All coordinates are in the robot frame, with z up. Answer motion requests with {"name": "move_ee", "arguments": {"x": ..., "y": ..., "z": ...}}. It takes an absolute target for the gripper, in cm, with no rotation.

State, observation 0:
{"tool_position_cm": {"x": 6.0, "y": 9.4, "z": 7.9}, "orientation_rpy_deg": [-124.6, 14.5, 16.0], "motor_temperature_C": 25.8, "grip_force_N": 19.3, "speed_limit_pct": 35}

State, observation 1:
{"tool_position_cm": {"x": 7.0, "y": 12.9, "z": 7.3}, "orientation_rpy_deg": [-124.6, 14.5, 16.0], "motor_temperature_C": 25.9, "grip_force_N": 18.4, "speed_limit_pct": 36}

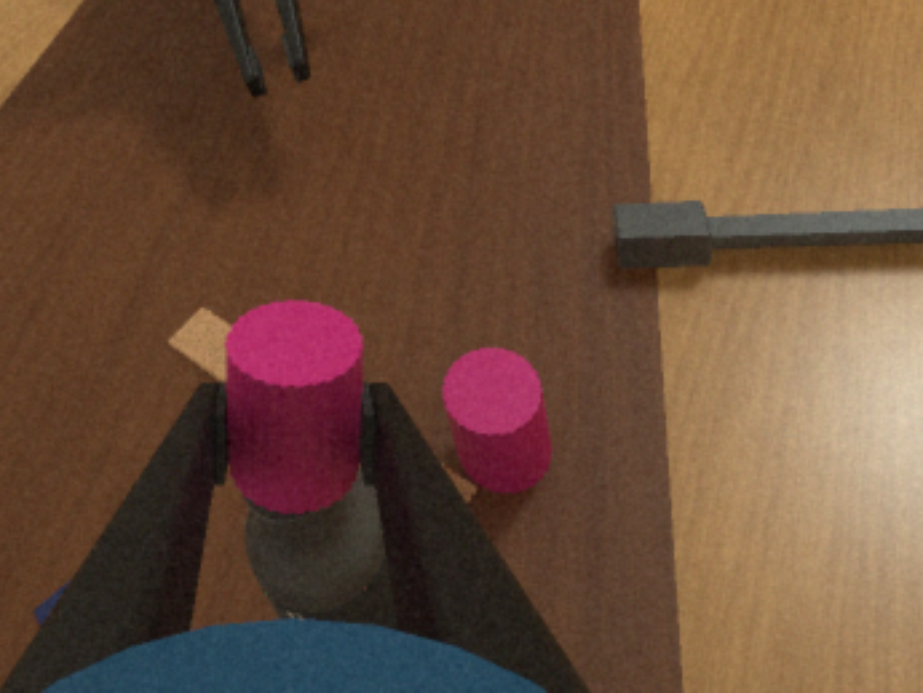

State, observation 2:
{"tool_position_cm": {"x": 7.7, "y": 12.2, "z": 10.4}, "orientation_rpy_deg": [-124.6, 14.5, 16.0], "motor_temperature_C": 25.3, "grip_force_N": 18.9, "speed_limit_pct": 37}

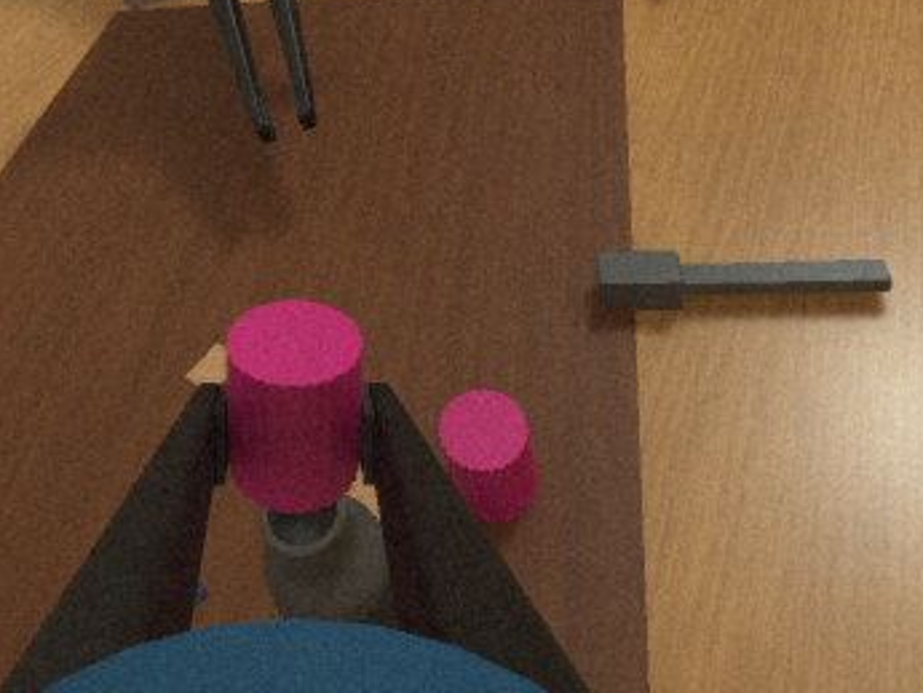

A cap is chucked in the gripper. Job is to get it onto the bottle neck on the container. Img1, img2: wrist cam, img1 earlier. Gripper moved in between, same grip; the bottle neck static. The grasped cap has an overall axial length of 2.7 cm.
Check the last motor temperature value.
25.3 C
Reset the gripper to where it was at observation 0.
{"name": "move_ee", "arguments": {"x": 6.0, "y": 9.4, "z": 7.9}}
